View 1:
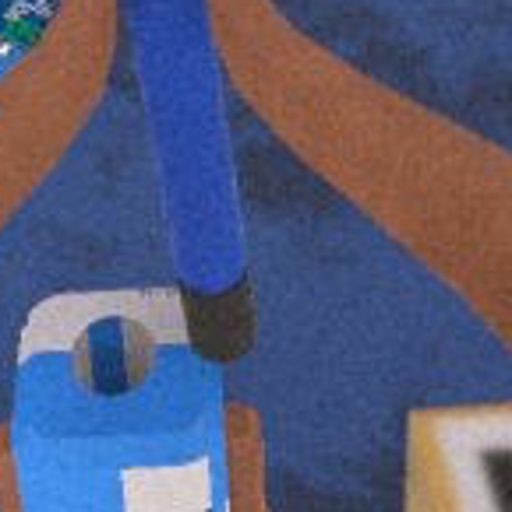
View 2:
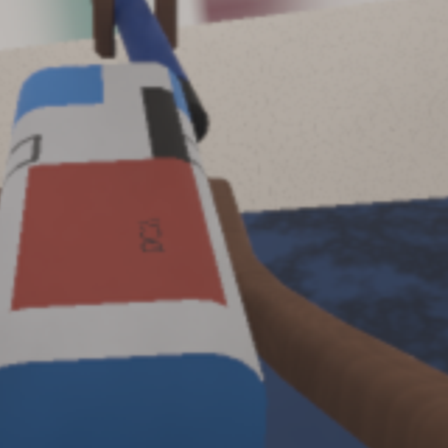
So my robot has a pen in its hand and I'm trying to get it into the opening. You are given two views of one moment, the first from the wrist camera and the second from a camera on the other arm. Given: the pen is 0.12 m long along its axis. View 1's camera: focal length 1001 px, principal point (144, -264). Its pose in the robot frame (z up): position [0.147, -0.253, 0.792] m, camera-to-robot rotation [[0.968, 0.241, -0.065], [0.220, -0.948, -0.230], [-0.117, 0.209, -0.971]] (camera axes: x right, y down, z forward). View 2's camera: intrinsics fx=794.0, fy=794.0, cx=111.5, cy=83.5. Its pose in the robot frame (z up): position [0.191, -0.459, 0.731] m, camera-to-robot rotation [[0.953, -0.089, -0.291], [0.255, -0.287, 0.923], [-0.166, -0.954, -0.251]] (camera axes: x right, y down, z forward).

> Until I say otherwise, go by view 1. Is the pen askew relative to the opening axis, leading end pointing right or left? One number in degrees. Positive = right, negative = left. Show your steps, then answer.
Leading end at (223, 335)
30 mm back along its center line: (189, 137)
If it were straight, that would be at (213, 136)
The difference has a component of 23.5 px left
At about 9.29 px/mm, that's 23.5 / 9.29 = 2.5 mm
Its back end leans asin(2.5 / 30) = 5° that way, so its leading end points right
Final answer: +5
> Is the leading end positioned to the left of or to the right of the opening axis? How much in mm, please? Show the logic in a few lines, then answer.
Leading end at (223, 335), opening at (113, 354)
Gap along the axis ≈ 0.9 mm
Pushed straight in, it lands at (223, 340)
Its miss has a component of 111.3 px right
Scale that way ≈ 8.48 px/mm
Offset = 111.3 / 8.48 = 13.1 mm
Final answer: right, 13.1 mm
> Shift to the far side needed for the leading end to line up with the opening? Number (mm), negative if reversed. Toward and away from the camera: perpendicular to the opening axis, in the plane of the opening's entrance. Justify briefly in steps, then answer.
View 1: leading end at (223, 335), opening at (113, 354)
View 2: leading end at (184, 128), opening at (99, 130)
Let g be the gap along the axis, d the offset away from view 1's camera, and s the offset to the right in view 1
s ≈ 13.1 mm
In view 1 it looks 0.1 mm out along the axis: 0.61 g + 0.79 d - 0.06 s = 0.1
In view 2 it looks -0.3 mm out along the axis: 0.45 g - 0.89 d - 0.02 s = -0.3
Solving: g = 0.8 mm, d = 0.5 mm
Final answer: -0.5
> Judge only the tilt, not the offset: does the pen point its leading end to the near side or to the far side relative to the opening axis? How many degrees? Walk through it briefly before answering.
Leading end at (223, 335)
30 mm back along its center line: (189, 137)
If it were straight, that would be at (213, 136)
The difference has a component of 1.7 px to the far side
At about 6.79 px/mm, that's 1.7 / 6.79 = 0.3 mm
Its back end leans asin(0.3 / 30) = 1° that way, so its leading end points to the near side
Final answer: near side, 1 deg
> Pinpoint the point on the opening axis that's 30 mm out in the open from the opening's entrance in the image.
(92, 155)
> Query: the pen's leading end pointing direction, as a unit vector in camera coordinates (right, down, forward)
[0.15, 0.93, 0.35]
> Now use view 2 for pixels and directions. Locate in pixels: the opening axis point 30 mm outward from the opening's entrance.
(96, 57)
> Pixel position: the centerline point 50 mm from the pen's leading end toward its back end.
(136, 24)
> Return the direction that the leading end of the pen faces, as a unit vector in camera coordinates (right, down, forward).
[0.12, 0.39, -0.91]
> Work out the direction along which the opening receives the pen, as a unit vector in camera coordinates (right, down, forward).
[0.03, 0.40, -0.92]
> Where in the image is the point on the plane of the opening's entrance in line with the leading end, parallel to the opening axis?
(184, 131)
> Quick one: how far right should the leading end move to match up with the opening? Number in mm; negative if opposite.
-12.9
